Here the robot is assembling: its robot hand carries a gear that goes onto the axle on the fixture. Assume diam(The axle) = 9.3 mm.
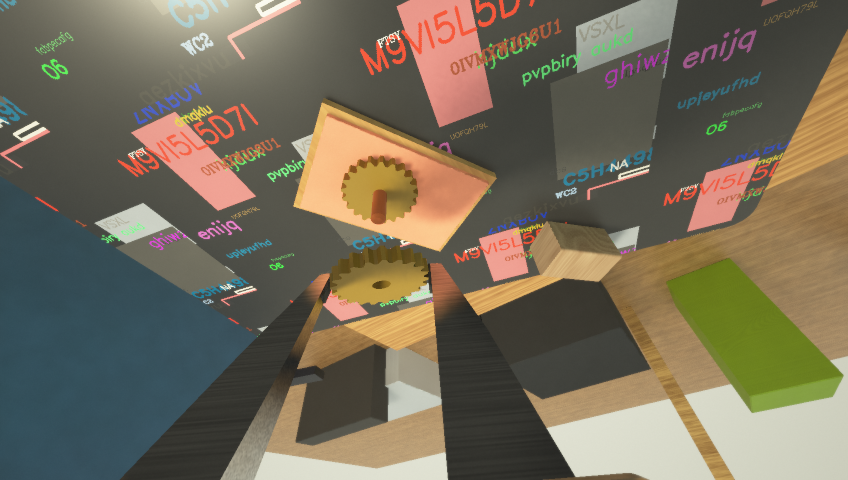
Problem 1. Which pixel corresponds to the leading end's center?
[379, 271]
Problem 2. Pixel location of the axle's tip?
[378, 221]
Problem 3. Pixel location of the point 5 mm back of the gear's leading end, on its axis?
[380, 280]
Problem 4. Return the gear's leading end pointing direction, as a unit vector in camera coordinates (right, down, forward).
[-0.19, -0.83, 0.53]
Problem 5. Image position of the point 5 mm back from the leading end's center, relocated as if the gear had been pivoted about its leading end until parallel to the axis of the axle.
[379, 279]
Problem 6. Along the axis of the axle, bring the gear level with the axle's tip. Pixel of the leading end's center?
[382, 222]
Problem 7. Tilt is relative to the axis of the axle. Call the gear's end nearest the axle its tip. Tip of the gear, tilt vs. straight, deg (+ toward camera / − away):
11°
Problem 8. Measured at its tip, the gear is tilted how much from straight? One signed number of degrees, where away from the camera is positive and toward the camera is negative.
-11°
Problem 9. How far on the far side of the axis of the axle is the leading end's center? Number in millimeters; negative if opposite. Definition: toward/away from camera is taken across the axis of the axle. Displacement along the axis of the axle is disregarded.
+0.8
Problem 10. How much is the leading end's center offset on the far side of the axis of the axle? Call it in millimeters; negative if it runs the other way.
+0.8
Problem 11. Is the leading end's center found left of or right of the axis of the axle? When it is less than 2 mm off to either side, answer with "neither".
right
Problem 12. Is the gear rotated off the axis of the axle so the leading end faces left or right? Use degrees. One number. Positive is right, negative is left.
-9
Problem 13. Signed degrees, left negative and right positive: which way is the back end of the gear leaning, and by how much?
+9°
